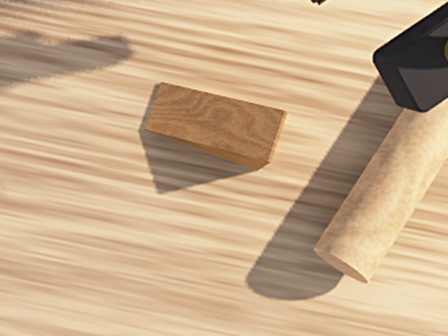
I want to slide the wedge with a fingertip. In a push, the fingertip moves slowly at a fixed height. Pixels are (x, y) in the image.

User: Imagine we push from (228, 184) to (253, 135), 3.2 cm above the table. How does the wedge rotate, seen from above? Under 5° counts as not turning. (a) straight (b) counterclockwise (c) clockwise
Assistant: b
